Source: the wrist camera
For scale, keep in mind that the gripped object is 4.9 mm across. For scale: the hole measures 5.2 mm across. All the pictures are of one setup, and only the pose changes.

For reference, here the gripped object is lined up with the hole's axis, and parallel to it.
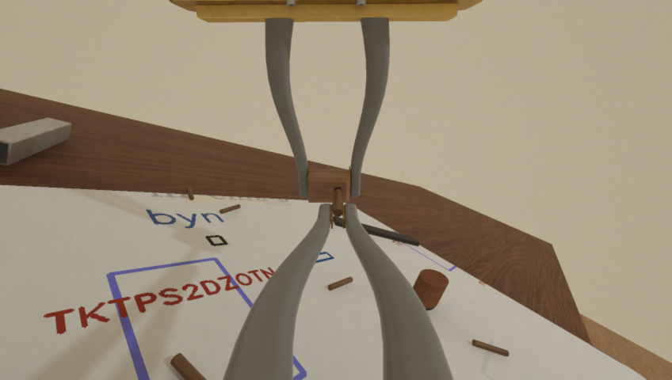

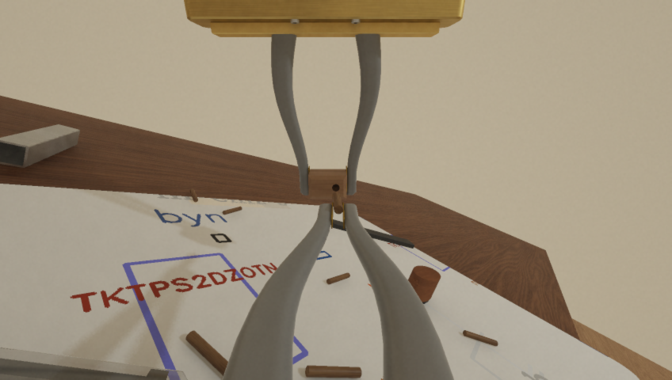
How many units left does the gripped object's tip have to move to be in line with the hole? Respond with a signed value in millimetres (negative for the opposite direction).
0.0
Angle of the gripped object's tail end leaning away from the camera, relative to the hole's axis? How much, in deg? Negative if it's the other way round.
-4.8
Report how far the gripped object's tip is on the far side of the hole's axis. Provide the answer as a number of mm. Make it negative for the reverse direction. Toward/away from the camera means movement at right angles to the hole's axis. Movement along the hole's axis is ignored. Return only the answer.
0.0
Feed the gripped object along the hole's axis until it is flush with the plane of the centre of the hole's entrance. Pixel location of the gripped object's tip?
[335, 187]

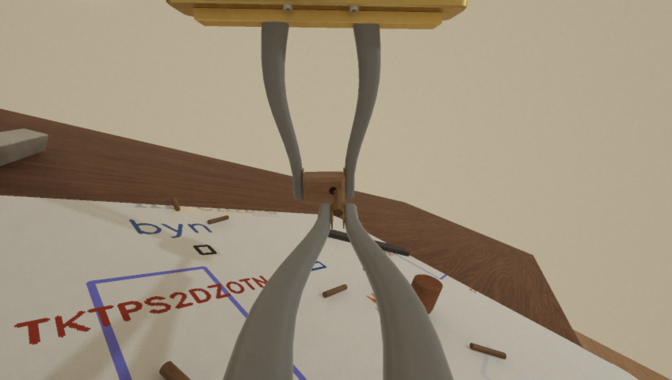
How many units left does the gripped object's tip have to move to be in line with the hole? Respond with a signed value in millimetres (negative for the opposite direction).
+2.7
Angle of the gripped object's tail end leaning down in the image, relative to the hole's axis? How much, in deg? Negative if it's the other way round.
+4.3
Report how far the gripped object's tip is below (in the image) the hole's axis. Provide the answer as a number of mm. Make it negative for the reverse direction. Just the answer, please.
+0.2
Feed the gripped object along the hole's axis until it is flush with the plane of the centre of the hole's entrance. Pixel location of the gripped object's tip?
[337, 191]

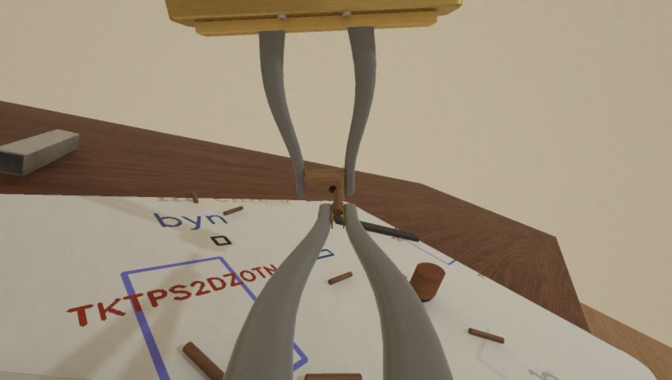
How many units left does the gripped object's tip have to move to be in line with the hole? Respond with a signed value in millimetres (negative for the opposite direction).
+3.2
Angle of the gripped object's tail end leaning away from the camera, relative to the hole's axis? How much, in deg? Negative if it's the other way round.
0.0
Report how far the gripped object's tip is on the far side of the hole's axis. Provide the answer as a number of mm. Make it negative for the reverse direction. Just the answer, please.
-2.3
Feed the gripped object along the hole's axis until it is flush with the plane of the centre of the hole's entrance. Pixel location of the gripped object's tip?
[337, 186]
